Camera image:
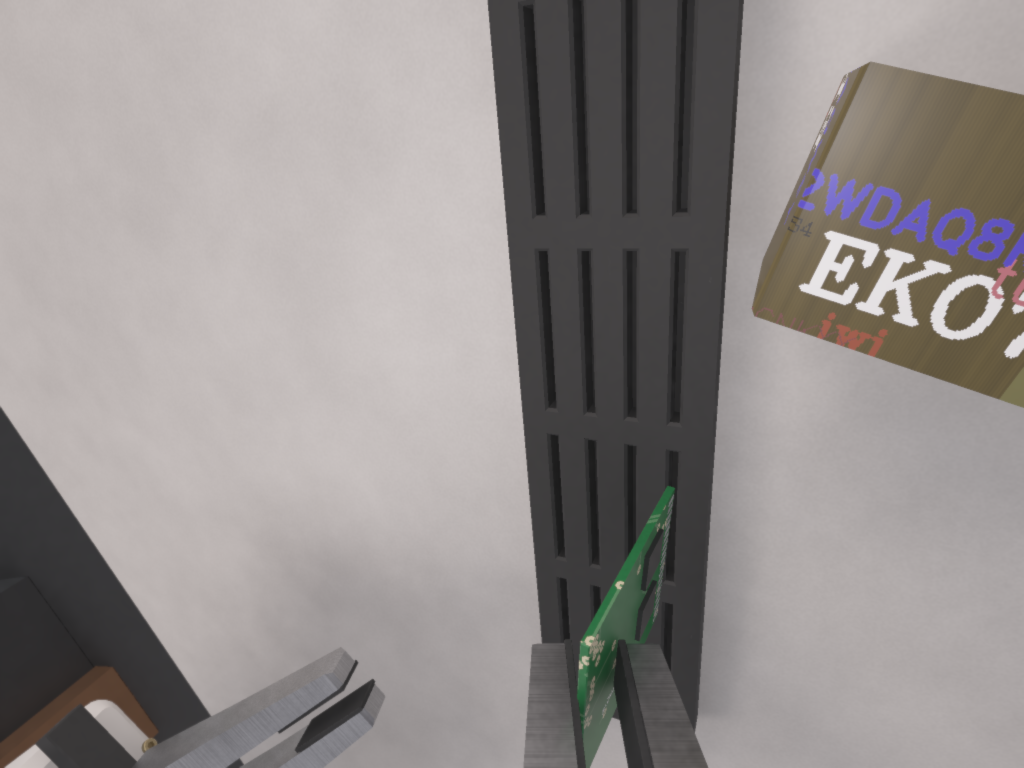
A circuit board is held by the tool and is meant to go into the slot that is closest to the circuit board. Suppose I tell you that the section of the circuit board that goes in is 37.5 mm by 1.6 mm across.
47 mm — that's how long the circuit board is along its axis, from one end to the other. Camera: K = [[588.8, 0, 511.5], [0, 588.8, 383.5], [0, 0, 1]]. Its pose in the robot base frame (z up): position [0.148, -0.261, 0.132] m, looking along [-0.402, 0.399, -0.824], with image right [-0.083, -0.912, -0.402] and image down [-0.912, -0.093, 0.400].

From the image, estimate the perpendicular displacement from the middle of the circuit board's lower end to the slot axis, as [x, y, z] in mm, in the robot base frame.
[2.5, -0.3, 0.0]

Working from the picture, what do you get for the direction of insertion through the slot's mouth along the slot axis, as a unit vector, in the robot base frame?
[0.00, 0.00, -1.00]

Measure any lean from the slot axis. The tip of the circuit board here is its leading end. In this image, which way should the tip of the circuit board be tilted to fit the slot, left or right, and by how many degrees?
Left, 6 degrees

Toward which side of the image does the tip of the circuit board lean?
Right

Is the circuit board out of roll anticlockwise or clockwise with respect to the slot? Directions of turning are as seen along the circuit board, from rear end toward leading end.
Clockwise

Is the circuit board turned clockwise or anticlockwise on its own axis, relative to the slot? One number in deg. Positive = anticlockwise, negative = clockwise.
-5

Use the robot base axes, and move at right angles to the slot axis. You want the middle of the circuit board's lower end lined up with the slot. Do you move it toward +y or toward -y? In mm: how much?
0.3 mm -y

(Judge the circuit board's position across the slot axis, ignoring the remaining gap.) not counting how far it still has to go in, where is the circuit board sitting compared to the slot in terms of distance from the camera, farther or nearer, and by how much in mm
farther, 2.5 mm

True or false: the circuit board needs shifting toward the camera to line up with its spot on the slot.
True

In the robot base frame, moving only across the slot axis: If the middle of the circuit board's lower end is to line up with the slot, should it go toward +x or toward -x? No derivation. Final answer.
+x
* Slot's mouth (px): (671,521)
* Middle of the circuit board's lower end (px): (662,553)
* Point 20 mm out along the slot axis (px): (654,577)
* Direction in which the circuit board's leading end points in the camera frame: [0.50, -0.39, 0.78]
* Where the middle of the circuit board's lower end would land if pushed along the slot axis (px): (669,529)
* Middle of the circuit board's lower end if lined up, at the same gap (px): (664,545)
